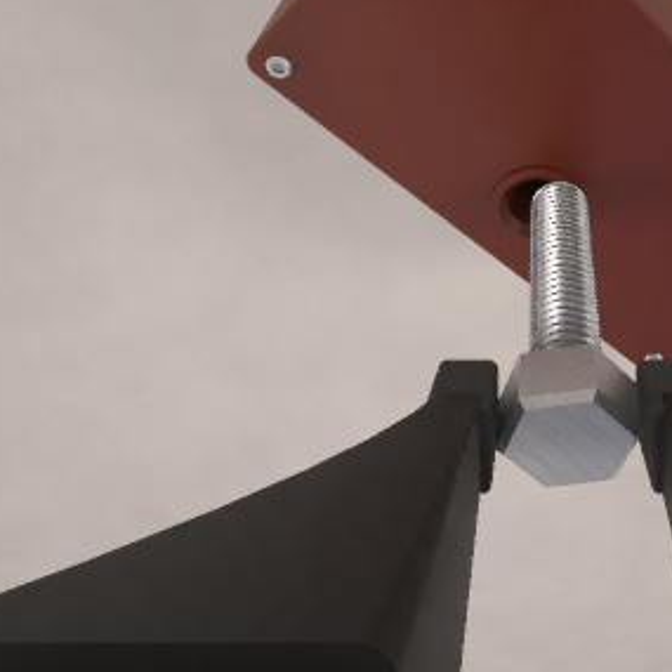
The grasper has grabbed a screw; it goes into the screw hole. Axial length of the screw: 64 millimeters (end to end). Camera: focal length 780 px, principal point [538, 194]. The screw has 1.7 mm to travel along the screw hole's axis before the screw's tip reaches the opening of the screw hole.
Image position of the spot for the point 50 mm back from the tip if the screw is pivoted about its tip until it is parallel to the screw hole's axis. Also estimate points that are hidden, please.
[574, 392]

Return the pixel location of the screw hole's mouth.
[536, 208]

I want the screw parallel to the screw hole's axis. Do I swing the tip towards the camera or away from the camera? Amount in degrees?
towards, 4°

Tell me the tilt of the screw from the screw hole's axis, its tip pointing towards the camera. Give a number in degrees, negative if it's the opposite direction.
-4

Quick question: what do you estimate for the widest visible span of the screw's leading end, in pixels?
55 px

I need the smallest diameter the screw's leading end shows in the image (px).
46 px

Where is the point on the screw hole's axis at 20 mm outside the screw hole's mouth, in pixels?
[539, 270]

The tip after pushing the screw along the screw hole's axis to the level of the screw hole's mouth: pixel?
[559, 199]

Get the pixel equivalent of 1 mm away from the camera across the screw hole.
3.8

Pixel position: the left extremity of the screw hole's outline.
[508, 210]

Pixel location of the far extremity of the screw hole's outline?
[538, 231]

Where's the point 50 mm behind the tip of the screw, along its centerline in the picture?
[566, 376]

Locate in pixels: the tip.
[559, 204]

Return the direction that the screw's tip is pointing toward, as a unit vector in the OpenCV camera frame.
[0.00, -0.52, 0.85]

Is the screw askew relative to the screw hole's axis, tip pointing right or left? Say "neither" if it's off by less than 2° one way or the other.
neither

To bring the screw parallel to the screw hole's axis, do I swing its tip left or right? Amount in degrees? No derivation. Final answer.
left, 1°
